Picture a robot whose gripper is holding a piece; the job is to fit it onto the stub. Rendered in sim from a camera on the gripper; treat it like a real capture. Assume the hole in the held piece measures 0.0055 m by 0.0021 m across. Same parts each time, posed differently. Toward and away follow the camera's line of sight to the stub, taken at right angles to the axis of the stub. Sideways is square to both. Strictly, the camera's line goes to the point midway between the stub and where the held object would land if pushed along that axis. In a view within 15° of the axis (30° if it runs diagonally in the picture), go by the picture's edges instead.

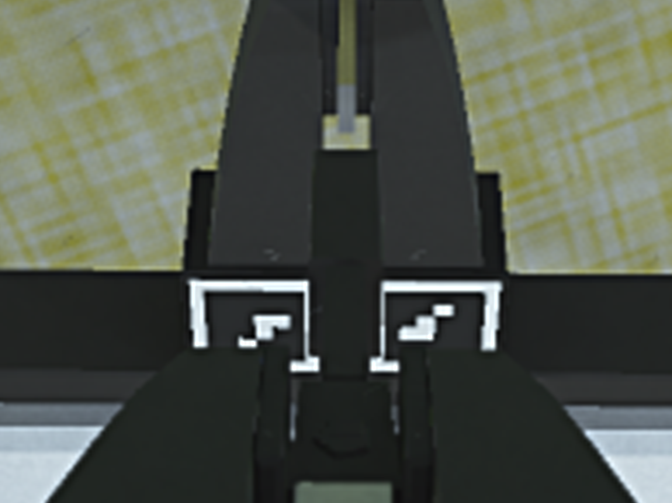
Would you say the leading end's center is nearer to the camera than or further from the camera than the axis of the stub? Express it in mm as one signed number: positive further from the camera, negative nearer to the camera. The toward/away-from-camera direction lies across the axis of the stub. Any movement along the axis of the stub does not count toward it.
0
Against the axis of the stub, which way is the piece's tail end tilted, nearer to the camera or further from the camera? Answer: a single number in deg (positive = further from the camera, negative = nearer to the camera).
0.1
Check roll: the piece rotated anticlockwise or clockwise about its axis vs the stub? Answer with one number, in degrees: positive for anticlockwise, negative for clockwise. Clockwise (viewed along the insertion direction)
0.0
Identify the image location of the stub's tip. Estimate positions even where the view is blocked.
(346, 109)
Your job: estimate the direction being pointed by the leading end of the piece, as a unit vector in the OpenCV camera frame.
[-0.02, -0.54, 0.84]

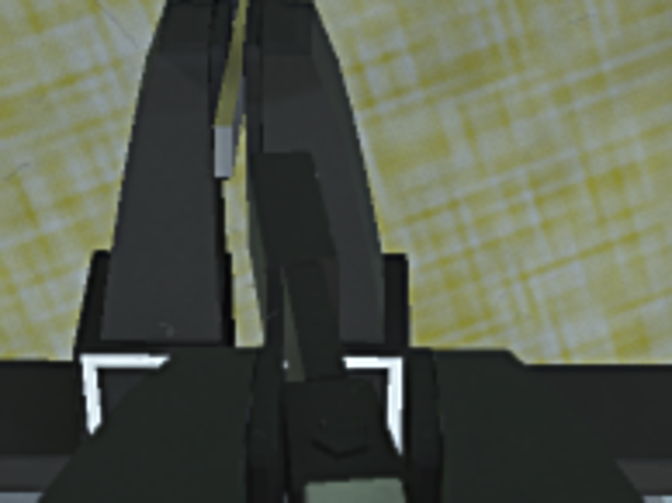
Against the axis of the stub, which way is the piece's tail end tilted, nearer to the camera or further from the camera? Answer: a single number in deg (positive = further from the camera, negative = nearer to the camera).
5.3
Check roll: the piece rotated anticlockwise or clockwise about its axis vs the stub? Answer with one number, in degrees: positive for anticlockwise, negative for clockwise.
0.1
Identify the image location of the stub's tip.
(223, 151)
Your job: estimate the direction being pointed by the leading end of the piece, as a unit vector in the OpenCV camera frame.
[-0.15, -0.53, 0.83]

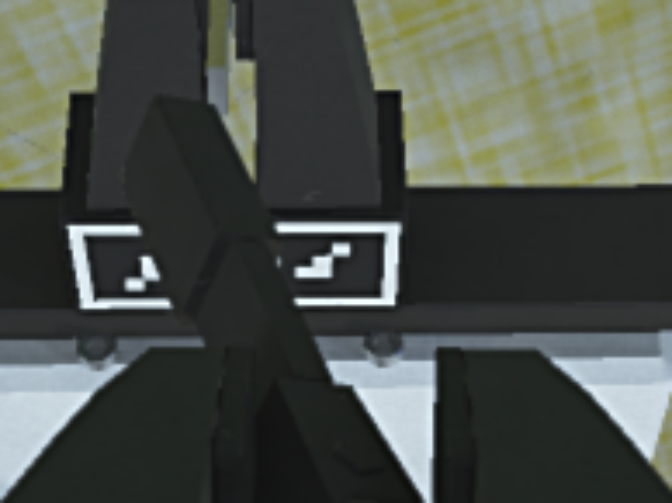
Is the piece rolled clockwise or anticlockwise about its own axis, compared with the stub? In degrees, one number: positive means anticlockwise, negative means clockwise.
-24.2
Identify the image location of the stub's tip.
(217, 92)
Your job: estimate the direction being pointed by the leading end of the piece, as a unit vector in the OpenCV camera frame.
[-0.35, -0.65, 0.68]

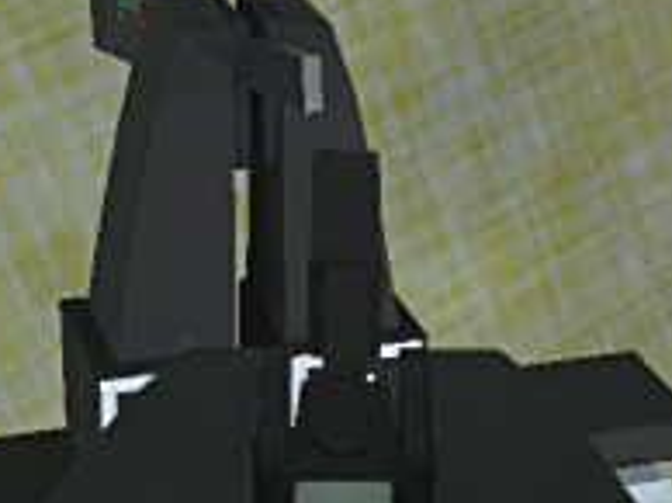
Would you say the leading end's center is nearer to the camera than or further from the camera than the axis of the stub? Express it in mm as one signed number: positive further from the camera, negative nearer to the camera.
3
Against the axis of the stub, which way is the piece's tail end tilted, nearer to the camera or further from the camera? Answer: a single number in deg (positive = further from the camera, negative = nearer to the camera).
-8.1
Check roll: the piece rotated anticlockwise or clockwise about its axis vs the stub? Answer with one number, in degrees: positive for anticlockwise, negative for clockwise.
0.0
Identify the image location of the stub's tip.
(312, 84)
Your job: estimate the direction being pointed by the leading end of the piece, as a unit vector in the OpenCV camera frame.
[-0.02, -0.54, 0.84]

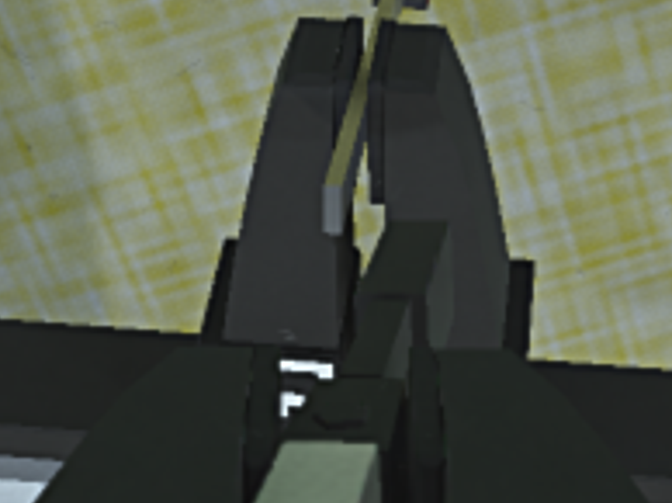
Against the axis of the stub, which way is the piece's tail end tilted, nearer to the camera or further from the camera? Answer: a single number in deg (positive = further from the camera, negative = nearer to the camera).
-10.6
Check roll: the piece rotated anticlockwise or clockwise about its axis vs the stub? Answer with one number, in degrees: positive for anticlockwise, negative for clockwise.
5.6
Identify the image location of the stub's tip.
(333, 209)
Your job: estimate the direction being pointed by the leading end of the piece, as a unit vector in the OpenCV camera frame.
[0.12, -0.36, 0.92]

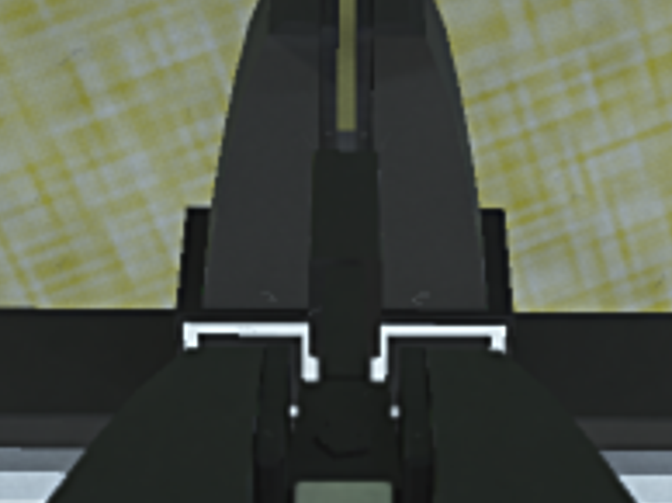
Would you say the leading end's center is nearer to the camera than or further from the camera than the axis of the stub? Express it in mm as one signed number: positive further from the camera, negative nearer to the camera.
0
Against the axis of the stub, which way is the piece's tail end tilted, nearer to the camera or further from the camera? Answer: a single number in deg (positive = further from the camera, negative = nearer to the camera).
0.0
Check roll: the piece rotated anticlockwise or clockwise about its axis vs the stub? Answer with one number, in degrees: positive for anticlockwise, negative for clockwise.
0.0
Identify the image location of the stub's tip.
(346, 154)
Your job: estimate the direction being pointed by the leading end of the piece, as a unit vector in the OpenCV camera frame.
[-0.02, -0.54, 0.84]
